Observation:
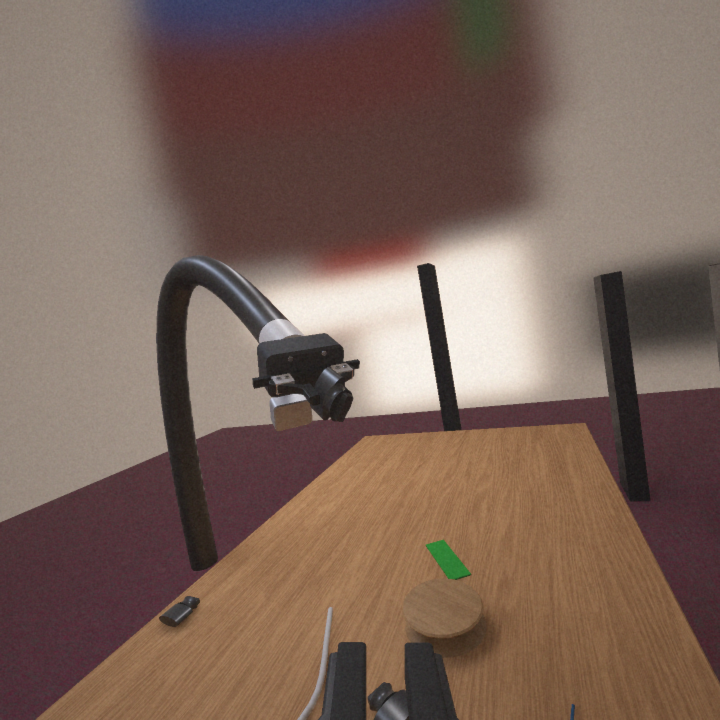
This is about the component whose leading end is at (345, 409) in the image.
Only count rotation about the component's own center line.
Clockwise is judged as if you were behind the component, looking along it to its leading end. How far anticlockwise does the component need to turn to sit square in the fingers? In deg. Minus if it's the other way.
-27
